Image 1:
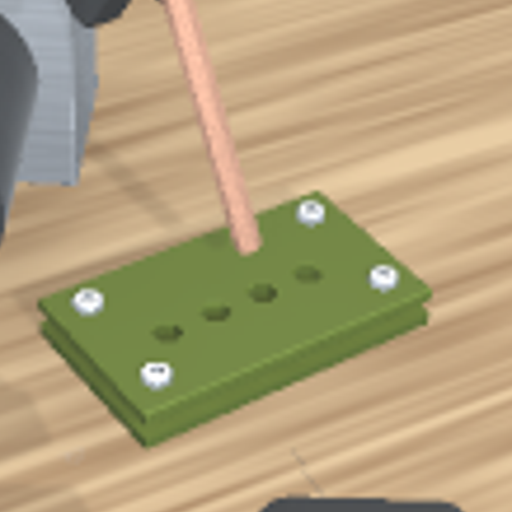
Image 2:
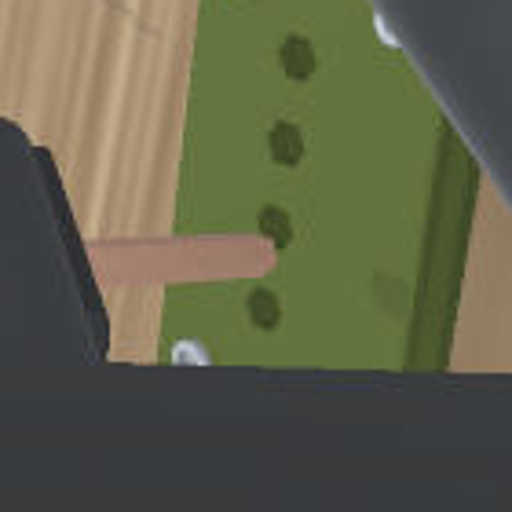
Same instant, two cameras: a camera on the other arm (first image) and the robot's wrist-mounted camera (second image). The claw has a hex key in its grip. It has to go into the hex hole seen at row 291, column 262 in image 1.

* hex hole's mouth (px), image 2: (272, 228)
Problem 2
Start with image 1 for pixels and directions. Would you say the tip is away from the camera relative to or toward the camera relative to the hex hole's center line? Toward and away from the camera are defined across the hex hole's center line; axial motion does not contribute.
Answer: away
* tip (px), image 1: (248, 246)
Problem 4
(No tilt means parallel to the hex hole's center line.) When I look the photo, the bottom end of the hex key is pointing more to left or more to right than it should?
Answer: right
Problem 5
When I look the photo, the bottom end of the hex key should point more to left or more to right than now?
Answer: left
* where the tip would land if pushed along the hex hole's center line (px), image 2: (304, 242)
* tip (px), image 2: (260, 254)
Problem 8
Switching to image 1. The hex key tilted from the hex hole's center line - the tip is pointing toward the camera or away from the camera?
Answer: away
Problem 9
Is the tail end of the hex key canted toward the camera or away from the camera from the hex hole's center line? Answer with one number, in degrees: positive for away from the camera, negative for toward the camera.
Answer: -2
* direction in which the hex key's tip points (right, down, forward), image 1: [0.20, 0.67, 0.71]
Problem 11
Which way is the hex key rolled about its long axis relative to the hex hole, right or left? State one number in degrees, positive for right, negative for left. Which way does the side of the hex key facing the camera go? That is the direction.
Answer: 2
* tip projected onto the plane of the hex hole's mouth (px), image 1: (247, 277)
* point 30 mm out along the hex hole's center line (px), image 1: (271, 129)
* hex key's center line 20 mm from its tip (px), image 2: (134, 261)
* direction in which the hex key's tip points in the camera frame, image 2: [0.69, 0.03, 0.72]
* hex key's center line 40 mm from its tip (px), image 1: (184, 24)
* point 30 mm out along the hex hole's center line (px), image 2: (40, 290)
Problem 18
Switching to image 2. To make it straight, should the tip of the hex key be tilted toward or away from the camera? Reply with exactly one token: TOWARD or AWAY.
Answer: TOWARD
